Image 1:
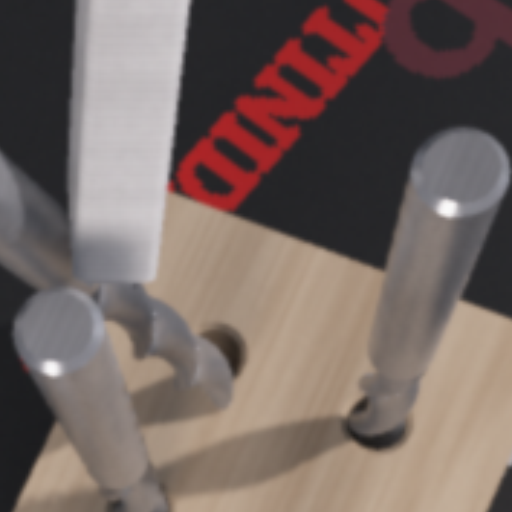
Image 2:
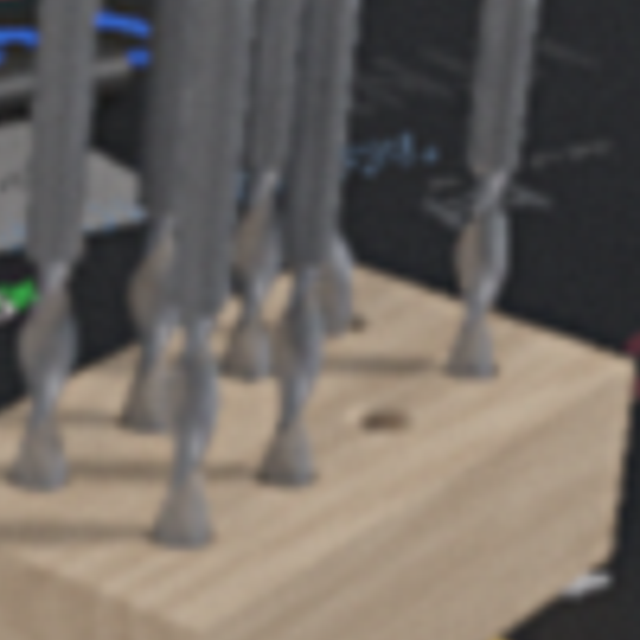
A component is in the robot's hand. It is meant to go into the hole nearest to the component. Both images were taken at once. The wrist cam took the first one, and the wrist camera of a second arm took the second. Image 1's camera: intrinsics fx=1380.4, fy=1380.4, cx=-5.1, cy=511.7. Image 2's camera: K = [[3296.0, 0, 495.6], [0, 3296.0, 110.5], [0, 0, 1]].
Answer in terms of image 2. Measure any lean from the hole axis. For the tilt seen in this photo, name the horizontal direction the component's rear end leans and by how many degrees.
Left, 12°

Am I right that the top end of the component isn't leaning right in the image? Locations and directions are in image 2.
Yes

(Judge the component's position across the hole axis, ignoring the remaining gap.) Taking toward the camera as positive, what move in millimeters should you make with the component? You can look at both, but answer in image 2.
-3 mm
